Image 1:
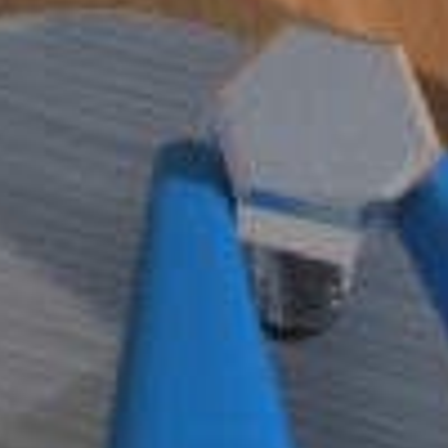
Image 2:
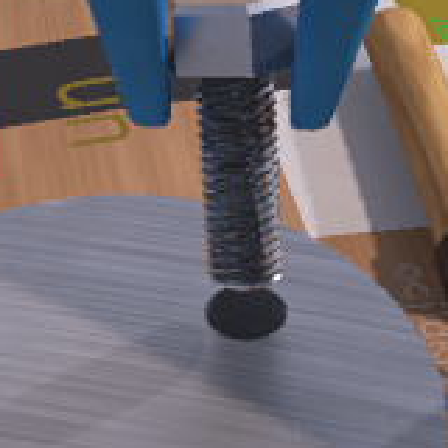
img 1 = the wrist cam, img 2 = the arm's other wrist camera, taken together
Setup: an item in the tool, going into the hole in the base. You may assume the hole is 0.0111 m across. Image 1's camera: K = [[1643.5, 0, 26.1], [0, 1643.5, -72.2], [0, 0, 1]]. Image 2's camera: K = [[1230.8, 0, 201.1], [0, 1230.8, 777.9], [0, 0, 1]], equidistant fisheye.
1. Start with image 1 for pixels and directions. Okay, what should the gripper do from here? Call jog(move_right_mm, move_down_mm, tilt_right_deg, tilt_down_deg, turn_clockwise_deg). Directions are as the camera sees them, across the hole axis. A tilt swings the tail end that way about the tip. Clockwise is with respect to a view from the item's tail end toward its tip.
jog(0.0, 0.3, 2, 16, 0)
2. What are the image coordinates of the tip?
[295, 278]
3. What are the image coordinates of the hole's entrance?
[288, 284]
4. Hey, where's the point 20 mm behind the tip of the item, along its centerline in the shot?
[308, 203]
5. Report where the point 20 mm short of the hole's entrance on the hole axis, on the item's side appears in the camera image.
[312, 276]
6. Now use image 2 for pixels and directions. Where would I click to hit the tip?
[246, 275]
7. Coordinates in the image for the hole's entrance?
[246, 311]
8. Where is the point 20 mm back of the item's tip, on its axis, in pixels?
[237, 132]
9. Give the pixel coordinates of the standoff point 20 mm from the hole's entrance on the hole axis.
[245, 194]
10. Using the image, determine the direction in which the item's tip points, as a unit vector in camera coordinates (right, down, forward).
[0.07, 0.66, 0.75]
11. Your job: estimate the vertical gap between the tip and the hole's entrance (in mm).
6.3
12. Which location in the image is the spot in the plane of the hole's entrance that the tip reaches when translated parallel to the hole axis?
[246, 310]
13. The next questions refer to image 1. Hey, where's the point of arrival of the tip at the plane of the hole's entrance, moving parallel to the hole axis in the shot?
[288, 281]
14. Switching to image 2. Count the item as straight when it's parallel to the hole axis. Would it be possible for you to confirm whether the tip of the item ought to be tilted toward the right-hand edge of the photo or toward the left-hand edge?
It ought to be tilted toward the left-hand edge.
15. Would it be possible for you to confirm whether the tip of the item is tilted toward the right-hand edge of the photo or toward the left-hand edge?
It is tilted toward the right-hand edge.
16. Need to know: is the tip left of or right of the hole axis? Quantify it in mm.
0.0 mm
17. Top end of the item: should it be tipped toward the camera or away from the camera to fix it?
toward
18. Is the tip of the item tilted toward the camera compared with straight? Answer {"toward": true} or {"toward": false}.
{"toward": true}
